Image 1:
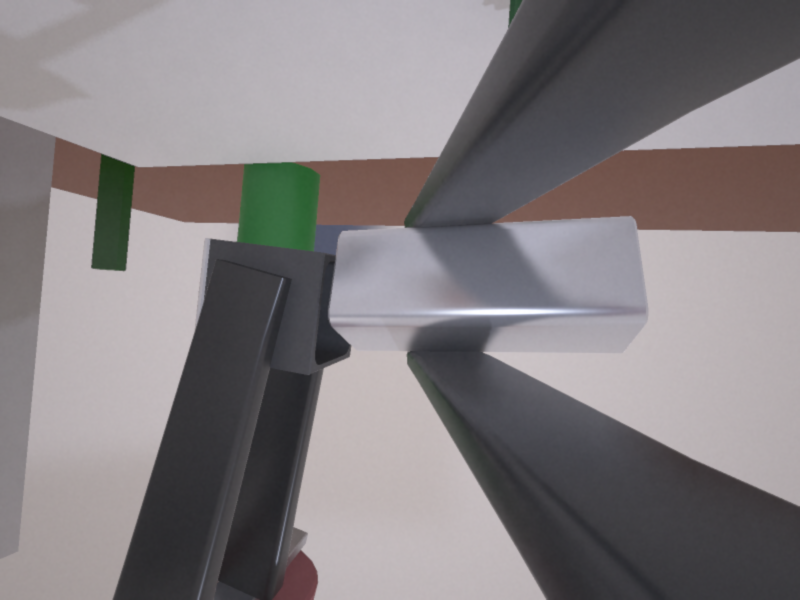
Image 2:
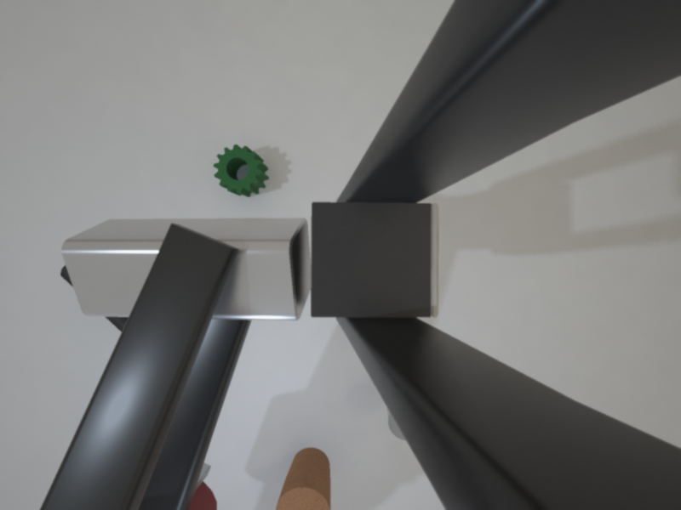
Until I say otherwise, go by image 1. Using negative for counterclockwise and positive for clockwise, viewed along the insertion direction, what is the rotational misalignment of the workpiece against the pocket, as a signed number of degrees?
+24°
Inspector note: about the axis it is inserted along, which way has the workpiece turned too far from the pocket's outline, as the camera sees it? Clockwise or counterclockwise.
clockwise
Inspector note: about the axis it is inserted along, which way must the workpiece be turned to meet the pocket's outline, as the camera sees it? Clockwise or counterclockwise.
counterclockwise
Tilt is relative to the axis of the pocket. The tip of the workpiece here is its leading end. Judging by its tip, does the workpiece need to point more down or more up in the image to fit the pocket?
up
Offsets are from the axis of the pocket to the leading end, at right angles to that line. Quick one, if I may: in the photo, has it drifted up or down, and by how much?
Up, 5.5 mm
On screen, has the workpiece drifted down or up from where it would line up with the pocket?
Up
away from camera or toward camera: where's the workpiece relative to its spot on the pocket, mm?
toward camera, 2.9 mm
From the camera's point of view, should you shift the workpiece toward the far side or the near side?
The far side
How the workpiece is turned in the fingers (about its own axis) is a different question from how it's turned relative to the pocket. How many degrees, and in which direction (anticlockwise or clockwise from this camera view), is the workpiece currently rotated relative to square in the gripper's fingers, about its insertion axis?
24°, clockwise
